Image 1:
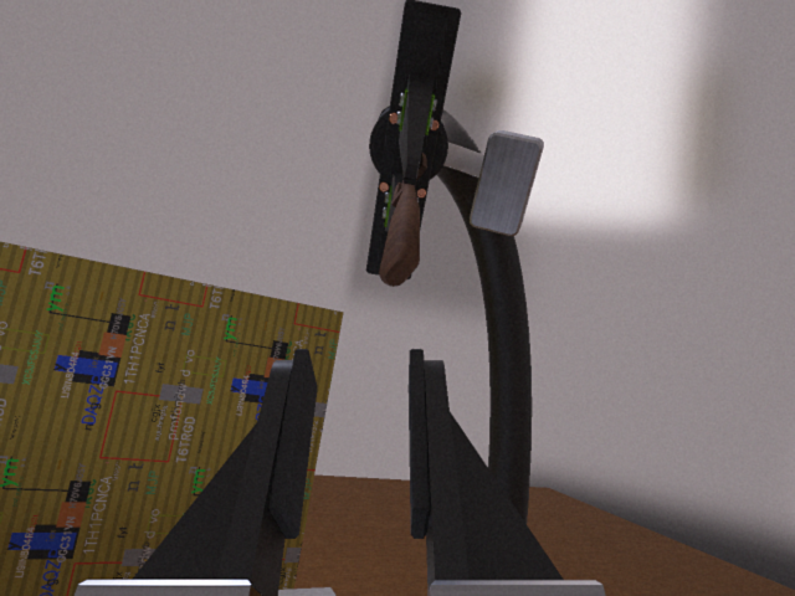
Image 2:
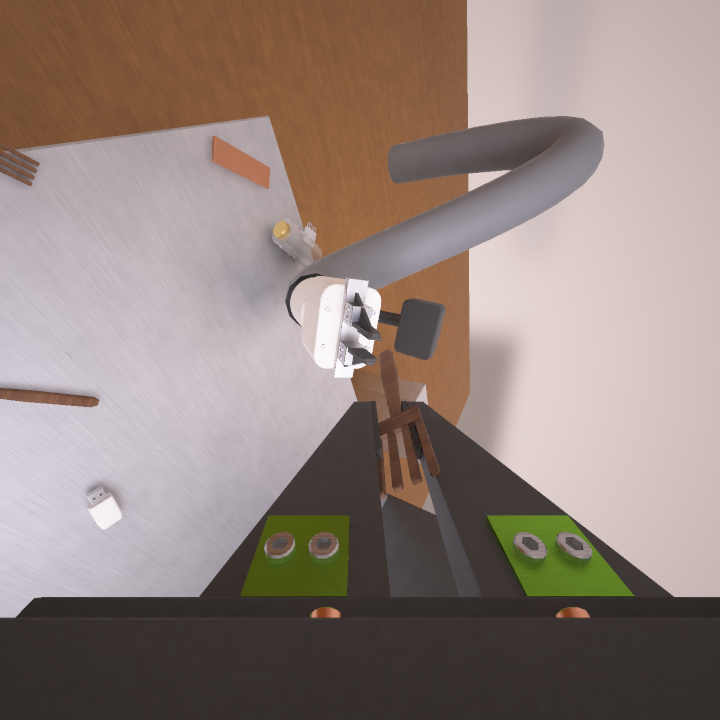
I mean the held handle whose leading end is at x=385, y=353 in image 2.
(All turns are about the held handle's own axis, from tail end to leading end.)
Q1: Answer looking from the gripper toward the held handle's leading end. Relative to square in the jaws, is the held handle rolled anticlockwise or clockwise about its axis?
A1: Anticlockwise
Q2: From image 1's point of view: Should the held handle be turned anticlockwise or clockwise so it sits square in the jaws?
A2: Anticlockwise
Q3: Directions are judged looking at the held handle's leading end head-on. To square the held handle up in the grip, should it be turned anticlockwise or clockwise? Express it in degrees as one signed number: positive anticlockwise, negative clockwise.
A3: 29
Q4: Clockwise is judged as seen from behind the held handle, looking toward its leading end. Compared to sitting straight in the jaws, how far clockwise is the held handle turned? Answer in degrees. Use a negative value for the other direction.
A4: -29
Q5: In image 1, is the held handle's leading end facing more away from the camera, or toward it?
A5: Toward
